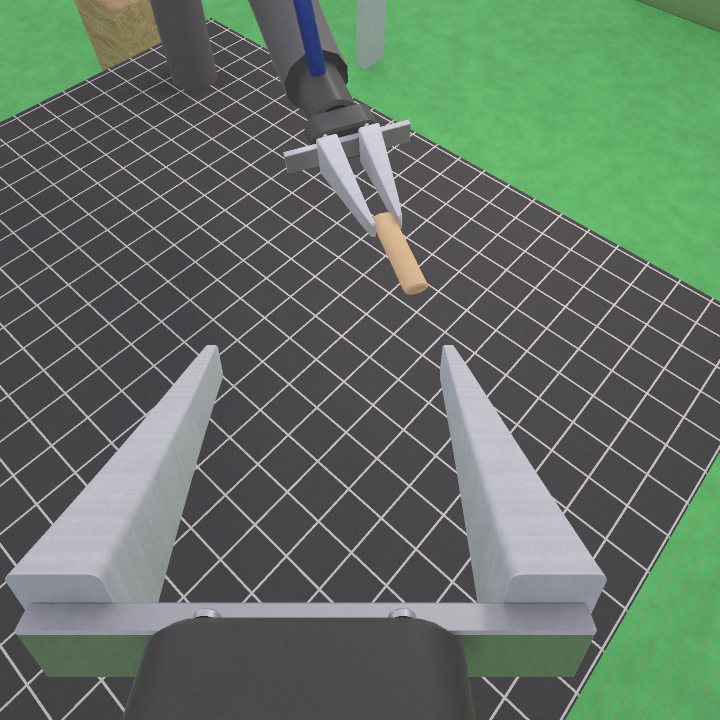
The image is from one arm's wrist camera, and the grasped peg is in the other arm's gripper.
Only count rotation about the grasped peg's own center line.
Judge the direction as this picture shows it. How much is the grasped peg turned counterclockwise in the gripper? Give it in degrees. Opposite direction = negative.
-6

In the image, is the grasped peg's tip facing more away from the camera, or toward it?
toward

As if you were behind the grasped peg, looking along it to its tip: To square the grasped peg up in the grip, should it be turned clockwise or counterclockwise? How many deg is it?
clockwise, 6°

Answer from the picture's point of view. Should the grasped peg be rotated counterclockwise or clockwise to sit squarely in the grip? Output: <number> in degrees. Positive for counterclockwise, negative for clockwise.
6
